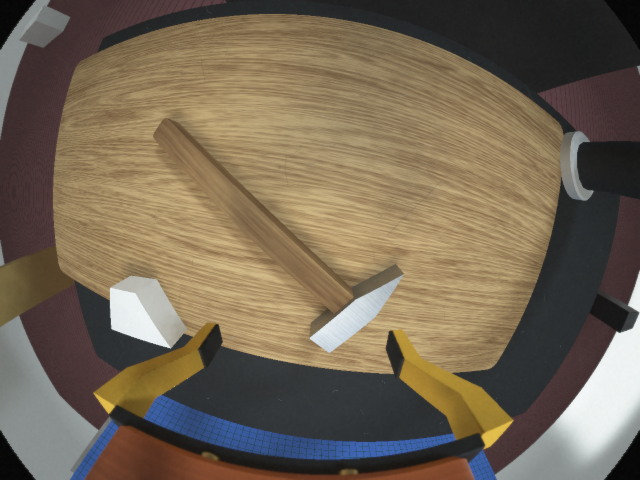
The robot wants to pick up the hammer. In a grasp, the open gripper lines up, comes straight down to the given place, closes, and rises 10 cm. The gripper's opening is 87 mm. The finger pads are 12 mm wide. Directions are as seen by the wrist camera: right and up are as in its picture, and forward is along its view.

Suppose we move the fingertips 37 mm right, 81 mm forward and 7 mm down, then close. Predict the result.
It's held firmly, and lifts cleanly.

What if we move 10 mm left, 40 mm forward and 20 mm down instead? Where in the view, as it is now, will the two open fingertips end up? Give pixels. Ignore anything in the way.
[232, 335] and [354, 342]

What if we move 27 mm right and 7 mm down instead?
[271, 349] and [432, 345]

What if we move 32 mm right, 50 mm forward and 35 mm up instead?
[290, 260] and [412, 261]

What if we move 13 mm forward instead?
[229, 325] and [381, 330]
